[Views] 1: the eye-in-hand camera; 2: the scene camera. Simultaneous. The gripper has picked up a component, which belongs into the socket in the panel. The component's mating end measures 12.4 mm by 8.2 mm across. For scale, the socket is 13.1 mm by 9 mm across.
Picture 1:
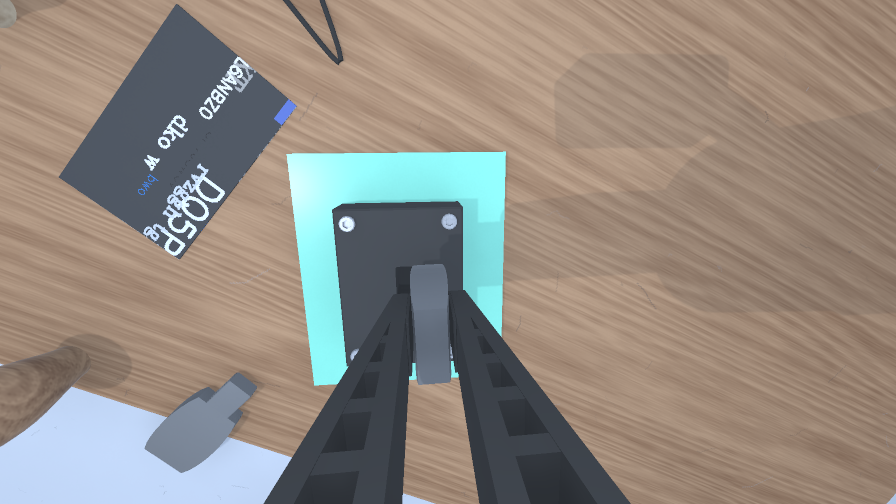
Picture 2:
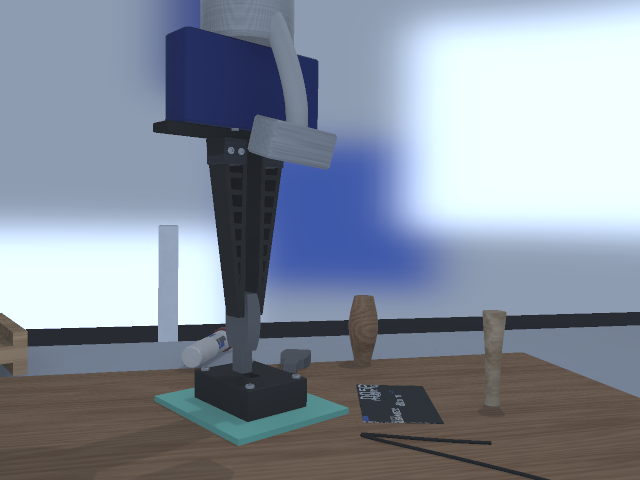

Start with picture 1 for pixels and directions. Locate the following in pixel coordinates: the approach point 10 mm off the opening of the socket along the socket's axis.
(406, 290)

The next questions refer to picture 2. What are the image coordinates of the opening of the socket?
(250, 375)

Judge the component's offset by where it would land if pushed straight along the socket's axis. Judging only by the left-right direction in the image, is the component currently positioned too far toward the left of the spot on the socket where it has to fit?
Yes

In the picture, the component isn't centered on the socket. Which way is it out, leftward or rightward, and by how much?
Leftward, 6 mm

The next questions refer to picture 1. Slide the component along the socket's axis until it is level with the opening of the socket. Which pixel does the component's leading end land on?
(428, 275)

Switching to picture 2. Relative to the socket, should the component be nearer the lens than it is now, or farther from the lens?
Farther

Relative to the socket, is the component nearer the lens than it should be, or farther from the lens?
Nearer

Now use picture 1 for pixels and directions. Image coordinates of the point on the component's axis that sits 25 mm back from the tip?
(429, 302)

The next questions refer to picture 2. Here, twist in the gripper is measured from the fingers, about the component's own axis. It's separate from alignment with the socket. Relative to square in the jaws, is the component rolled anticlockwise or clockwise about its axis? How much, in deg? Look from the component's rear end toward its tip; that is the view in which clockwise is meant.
0 degrees

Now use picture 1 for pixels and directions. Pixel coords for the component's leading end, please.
(428, 279)

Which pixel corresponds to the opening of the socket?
(407, 282)

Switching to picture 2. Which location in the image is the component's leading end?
(242, 371)

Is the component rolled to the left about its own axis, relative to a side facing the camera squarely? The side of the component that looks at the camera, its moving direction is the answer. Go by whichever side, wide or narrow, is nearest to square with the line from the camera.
no

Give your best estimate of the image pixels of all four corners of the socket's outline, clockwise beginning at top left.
(239, 374), (250, 372), (260, 376), (250, 378)

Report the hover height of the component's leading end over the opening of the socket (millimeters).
5 mm

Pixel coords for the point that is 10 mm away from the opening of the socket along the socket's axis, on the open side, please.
(250, 361)

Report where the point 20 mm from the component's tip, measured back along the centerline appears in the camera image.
(242, 342)

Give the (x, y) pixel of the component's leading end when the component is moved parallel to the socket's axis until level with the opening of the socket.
(242, 378)
